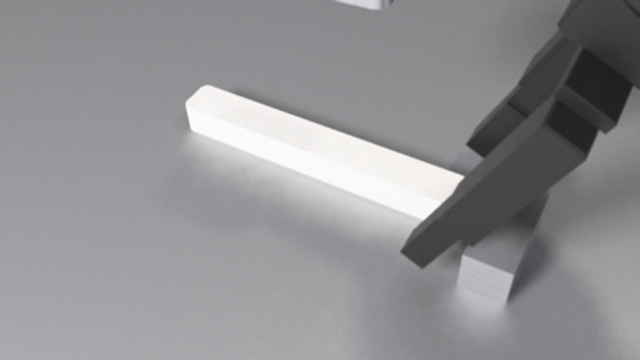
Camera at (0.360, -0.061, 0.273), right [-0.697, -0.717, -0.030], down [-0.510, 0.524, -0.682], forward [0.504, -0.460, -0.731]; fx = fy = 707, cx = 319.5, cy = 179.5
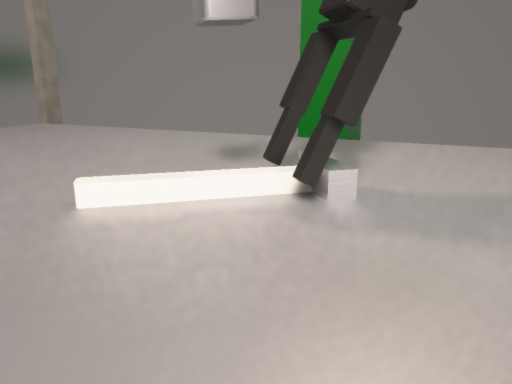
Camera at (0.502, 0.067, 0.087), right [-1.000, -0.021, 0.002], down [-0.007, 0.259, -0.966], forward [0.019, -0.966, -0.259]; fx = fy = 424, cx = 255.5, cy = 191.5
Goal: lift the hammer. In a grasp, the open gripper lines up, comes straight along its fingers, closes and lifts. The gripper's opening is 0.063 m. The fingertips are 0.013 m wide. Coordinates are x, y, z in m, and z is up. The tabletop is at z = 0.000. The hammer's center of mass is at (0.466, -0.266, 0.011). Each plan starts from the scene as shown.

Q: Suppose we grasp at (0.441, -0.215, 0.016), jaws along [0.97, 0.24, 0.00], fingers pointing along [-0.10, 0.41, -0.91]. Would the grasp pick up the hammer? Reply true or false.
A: false

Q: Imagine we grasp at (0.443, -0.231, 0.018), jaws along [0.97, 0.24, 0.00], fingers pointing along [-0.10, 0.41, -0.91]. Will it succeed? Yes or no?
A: Yes

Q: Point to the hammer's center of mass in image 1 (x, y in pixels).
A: (488, 215)

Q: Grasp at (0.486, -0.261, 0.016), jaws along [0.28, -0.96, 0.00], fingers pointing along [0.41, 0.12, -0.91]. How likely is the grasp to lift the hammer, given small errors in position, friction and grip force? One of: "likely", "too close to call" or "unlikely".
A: likely

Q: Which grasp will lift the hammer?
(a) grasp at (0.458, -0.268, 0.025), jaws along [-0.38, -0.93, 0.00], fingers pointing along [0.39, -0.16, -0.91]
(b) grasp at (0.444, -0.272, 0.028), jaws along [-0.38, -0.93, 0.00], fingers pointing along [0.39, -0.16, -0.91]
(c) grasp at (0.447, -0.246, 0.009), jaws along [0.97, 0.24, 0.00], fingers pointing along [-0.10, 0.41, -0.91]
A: (c)

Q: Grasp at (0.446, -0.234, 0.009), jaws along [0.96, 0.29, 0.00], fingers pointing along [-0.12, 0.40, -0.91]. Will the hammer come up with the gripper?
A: Yes.

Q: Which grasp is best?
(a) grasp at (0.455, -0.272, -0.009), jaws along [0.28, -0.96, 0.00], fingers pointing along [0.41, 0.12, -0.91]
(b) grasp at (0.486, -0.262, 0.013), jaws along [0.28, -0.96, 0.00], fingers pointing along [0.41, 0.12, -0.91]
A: (b)
